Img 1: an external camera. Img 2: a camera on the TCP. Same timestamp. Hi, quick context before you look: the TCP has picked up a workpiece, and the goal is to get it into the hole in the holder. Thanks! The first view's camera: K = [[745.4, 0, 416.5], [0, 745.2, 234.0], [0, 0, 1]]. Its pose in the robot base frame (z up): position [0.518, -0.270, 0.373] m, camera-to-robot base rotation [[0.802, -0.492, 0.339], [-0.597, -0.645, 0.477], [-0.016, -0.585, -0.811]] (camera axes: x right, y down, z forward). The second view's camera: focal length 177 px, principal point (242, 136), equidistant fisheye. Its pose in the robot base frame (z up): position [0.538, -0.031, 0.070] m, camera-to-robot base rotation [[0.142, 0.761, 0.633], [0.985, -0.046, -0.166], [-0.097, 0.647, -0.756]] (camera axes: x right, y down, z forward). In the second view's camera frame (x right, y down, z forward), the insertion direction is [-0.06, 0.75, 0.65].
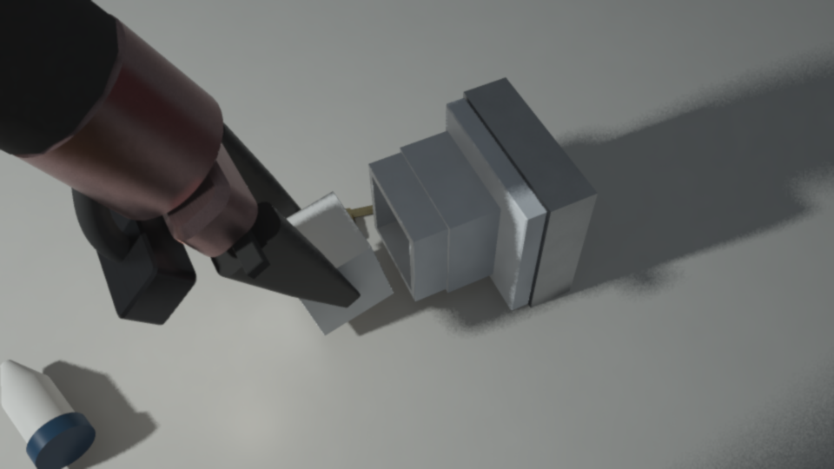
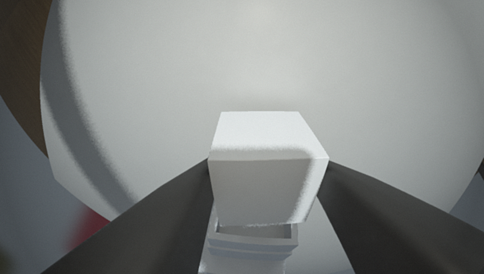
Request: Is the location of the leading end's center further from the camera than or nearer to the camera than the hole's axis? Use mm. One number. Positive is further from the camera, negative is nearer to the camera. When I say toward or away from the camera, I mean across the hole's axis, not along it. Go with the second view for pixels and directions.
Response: -1
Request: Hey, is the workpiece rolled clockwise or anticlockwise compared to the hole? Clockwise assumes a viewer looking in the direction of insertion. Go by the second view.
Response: anticlockwise
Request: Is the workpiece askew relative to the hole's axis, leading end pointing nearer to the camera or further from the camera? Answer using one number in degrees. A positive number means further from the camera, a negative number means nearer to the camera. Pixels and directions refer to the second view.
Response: -9.2
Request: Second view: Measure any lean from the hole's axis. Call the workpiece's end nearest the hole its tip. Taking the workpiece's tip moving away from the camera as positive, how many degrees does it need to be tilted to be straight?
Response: 9.2°
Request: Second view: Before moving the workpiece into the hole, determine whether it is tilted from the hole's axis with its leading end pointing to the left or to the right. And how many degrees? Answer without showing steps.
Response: right, 7.0°
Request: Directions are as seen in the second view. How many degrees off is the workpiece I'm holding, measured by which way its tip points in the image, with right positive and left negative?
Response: 7.0°
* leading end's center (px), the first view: (363, 242)
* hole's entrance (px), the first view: (391, 234)
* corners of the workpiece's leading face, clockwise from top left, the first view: (332, 190), (371, 246), (394, 293), (357, 238)
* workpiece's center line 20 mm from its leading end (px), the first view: (335, 259)
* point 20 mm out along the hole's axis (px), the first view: (361, 245)
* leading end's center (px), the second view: (260, 193)
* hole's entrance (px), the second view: (256, 204)
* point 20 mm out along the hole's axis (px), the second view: (259, 190)
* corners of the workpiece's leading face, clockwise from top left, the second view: (225, 170), (289, 168), (305, 222), (219, 225)
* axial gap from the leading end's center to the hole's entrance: 18 mm
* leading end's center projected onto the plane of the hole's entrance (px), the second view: (257, 205)
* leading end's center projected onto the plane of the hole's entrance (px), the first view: (391, 232)
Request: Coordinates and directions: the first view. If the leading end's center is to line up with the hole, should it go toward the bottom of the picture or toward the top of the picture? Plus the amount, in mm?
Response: down, 1 mm
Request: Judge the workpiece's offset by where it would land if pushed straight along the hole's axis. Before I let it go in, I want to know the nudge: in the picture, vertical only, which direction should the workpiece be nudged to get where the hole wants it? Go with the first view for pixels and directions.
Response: Down
